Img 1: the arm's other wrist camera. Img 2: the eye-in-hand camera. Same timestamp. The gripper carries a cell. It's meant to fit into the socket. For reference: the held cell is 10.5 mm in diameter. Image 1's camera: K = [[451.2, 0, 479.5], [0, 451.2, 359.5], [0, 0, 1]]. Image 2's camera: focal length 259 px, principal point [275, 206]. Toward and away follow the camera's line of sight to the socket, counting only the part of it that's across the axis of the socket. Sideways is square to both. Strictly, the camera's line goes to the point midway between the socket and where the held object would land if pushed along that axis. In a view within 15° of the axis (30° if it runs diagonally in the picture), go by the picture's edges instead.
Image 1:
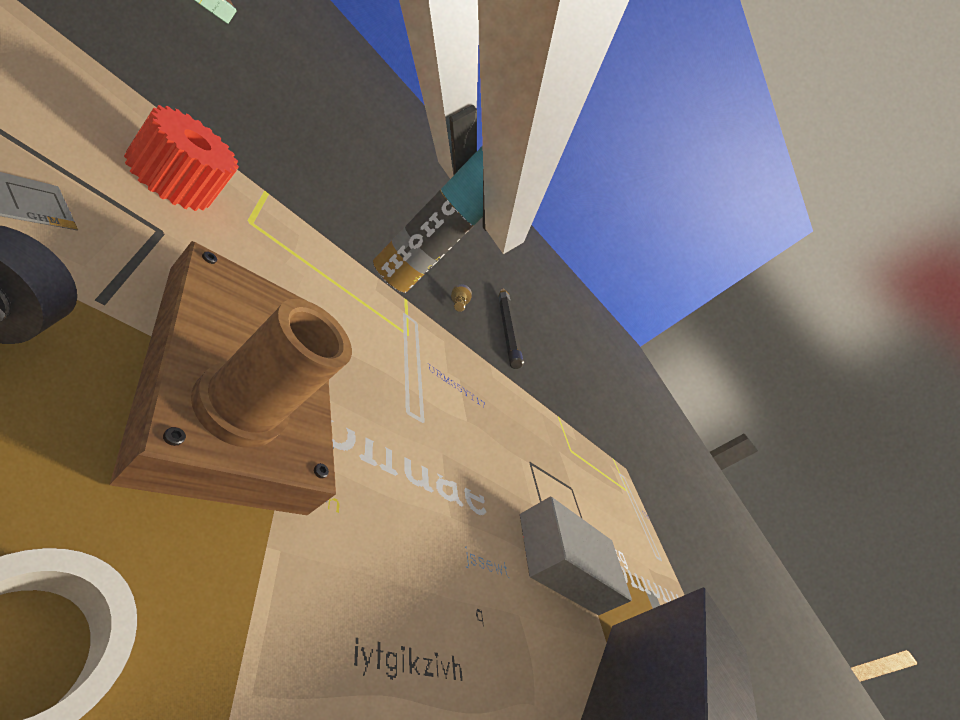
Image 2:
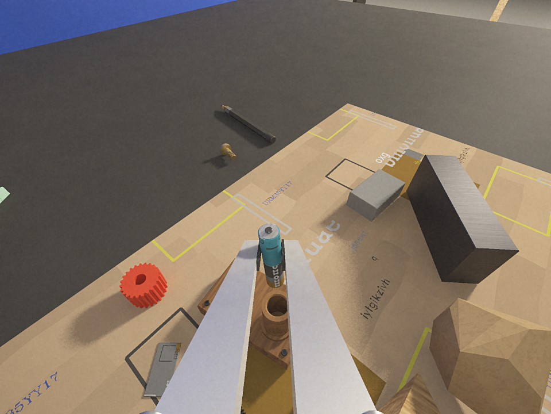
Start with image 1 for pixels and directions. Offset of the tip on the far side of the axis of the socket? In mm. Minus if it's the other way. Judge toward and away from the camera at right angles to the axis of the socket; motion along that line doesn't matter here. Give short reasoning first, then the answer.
Image 1: tip at [389, 276], socket at [317, 332]
Image 2: tip at [275, 280], socket at [277, 305]
Let g be the gap along the axis, d the offset away from image 1's camera, and s the offset downward in image 1
s ≈ 2.1 mm
In image 1 it looks 20.7 mm out along the axis: 0.83 g + 0.55 d - 0.01 s = 20.7
In image 2 it looks 13.7 mm out along the axis: 0.37 g + 0.8 d + 0.47 s = 13.7
Solving: g = 20.8 mm, d = 6.3 mm
Answer: 6.3
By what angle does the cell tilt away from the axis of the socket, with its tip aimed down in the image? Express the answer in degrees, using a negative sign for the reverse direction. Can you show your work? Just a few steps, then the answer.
Tip at [389, 276]
20 mm back along its center line: [450, 215]
If it were straight, that would be at [450, 218]
The difference has a component of 2.9 px up in the image
At about 4.71 px/mm, that's 2.9 / 4.71 = 0.6 mm
Its top leans asin(0.6 / 20) = 2° that way, so its tip points down in the image
Answer: 2
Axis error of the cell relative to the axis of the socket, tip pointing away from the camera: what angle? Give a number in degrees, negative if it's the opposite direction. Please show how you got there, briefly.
Tip at [389, 276]
20 mm back along its center line: [450, 215]
If it were straight, that would be at [450, 218]
The difference has a component of 1.8 px away from the camera
At about 0.99 px/mm, that's 1.8 / 0.99 = 1.8 mm
Its top leans asin(1.8 / 20) = 5° that way, so its tip points toward the camera
Answer: -5
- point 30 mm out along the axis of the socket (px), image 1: [403, 249]
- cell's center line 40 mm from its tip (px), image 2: [269, 236]
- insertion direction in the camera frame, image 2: [0.00, 0.68, 0.74]
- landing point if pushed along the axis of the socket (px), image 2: [275, 295]
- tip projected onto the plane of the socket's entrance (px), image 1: [334, 328]
